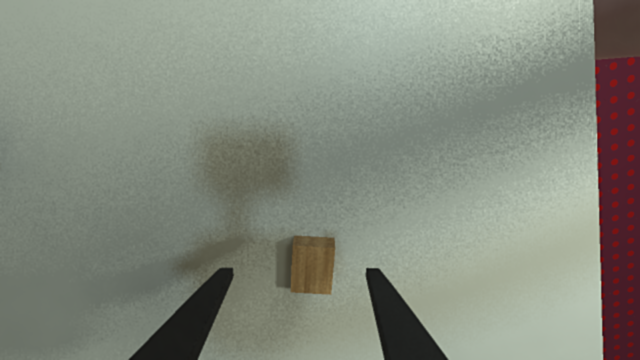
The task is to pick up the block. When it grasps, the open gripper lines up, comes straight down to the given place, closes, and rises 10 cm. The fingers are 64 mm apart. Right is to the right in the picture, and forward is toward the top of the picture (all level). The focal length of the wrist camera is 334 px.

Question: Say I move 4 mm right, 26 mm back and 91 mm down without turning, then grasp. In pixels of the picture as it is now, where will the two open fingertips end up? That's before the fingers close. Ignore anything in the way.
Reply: (270, 237) and (353, 237)

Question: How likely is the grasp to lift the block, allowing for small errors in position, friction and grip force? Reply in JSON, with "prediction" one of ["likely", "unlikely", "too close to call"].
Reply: {"prediction": "too close to call"}

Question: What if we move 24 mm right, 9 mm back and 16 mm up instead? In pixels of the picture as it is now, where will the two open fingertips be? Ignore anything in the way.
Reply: (280, 310) and (424, 310)

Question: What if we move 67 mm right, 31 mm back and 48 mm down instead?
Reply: (358, 273) and (457, 273)
